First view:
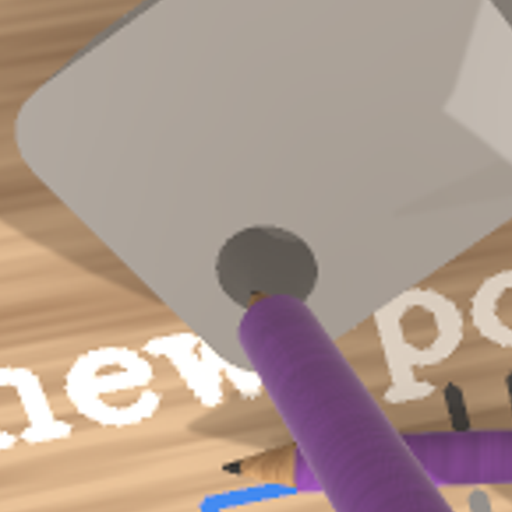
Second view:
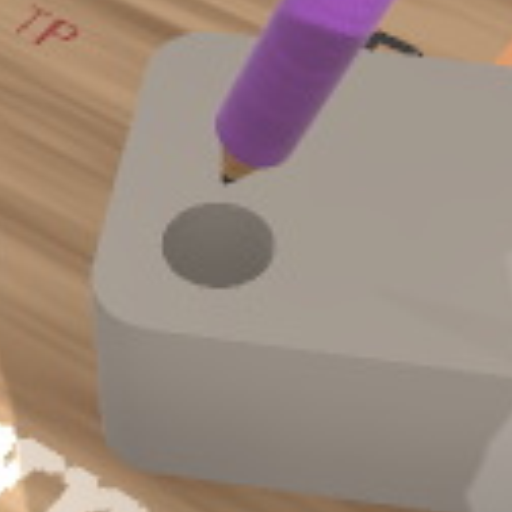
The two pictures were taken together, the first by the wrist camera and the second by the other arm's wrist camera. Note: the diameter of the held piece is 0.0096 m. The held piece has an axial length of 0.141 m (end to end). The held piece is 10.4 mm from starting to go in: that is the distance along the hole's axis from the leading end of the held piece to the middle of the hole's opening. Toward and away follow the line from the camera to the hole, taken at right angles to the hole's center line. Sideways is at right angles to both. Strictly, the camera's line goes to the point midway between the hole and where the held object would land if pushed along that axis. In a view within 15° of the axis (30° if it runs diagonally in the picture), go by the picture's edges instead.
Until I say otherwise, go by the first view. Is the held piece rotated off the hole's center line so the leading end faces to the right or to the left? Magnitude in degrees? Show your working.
Leading end at [254, 293]
50 mm back along its center line: [363, 465]
If it were straight, that would be at [177, 497]
The difference has a component of 164.4 px to the right
At about 9.9 px/mm, that's 164.4 / 9.9 = 16.6 mm
Its tail end leans asin(16.6 / 50) = 19° that way, so its leading end points to the left
Answer: 19° left
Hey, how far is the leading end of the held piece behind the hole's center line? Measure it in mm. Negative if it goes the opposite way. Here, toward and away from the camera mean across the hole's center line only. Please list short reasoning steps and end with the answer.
The first view: leading end at [254, 293], hole at [267, 270]
The second view: leading end at [225, 180], hole at [218, 244]
Let g be the gap along the axis, d the offset away from the first view's camera, and s the offset to the right in the first view
s ≈ -0.5 mm
In the first view it looks 3.6 mm out along the axis: 0.43 g + 0.9 d = 3.6
In the second view it looks 7.5 mm out along the axis: 0.66 g - 0.3 d - 0.69 s = 7.5
Solving: g = 10.4 mm, d = -1.0 mm
Answer: -1.0
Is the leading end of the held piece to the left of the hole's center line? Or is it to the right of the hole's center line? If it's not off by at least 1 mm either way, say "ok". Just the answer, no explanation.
ok
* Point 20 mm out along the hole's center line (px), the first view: [244, 332]
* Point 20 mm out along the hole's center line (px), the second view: [220, 127]
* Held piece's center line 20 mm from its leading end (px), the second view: [277, 95]
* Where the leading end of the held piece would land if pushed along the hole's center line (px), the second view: [224, 239]
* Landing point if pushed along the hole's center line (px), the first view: [266, 263]
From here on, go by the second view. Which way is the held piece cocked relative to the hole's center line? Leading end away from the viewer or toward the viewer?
Away
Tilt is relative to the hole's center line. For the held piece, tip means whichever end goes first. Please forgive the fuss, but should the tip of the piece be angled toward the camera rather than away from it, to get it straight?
Yes
